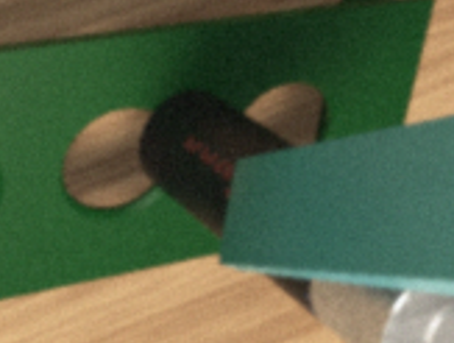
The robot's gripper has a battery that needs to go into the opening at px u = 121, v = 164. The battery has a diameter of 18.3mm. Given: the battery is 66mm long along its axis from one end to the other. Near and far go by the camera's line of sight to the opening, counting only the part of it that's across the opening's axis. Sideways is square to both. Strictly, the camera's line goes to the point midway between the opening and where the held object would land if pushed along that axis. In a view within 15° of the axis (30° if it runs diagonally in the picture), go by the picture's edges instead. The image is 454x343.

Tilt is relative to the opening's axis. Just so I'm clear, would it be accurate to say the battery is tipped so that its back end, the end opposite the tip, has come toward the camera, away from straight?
Yes
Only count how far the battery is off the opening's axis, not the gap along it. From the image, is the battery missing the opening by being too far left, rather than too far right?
No
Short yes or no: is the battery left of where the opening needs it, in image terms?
No
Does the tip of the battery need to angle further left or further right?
Further right
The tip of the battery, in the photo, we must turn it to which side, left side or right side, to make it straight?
right
